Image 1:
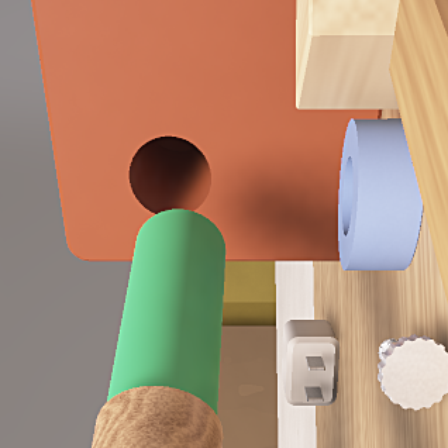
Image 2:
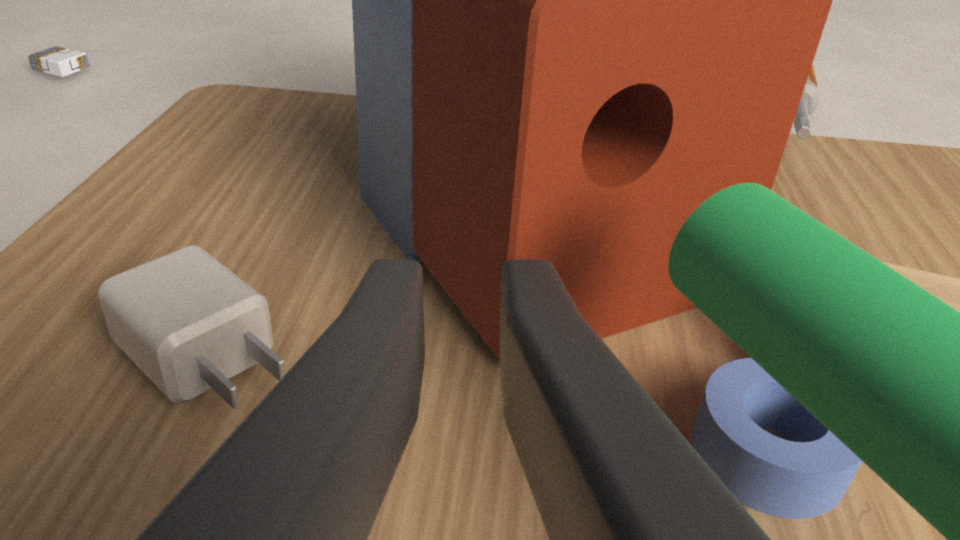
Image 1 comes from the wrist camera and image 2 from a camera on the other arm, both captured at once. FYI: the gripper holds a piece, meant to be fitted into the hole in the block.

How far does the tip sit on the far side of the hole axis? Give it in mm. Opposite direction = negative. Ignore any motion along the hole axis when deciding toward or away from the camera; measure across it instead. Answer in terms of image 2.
-0.9

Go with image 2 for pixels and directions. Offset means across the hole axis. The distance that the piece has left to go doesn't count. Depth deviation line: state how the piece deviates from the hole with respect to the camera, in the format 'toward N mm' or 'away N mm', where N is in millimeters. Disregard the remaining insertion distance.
toward 0.9 mm

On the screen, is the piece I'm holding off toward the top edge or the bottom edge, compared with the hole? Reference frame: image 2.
bottom

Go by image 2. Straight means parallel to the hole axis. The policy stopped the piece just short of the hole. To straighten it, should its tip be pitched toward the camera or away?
Its tip should be pitched toward the camera.

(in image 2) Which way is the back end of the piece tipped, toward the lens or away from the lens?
Toward the lens
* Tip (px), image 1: (180, 250)
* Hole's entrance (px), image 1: (170, 178)
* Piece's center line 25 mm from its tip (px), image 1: (174, 305)
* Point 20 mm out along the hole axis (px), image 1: (166, 207)
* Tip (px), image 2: (724, 242)
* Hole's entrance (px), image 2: (628, 137)
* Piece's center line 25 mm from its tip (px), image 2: (821, 317)
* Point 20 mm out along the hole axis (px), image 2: (687, 176)
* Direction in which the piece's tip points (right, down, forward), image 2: [-0.38, -0.53, 0.76]
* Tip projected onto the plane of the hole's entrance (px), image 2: (609, 160)
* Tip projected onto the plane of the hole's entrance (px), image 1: (186, 192)

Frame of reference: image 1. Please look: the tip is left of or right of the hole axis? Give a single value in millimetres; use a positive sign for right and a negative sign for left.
5.5
